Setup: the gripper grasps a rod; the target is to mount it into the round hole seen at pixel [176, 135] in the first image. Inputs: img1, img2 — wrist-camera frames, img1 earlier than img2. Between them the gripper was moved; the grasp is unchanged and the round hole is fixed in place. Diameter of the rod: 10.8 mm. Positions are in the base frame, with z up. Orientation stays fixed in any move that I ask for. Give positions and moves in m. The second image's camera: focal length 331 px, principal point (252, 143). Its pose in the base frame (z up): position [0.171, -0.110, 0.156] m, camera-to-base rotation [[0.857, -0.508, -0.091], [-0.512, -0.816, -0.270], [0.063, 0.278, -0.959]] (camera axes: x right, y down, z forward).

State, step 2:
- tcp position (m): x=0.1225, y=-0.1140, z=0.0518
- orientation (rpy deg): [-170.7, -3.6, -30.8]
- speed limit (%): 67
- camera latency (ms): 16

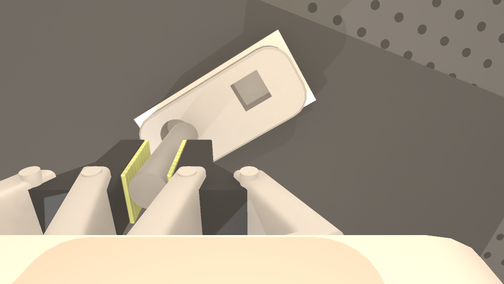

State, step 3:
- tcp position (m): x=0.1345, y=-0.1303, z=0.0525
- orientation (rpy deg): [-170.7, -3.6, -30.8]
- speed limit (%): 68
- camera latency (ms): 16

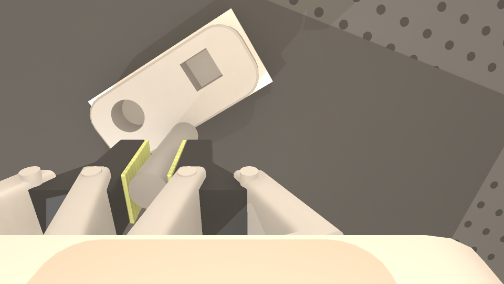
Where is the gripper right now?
x=0.1345, y=-0.1303, z=0.0525

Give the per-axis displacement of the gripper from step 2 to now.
x=0.0120, y=-0.0163, z=0.0007
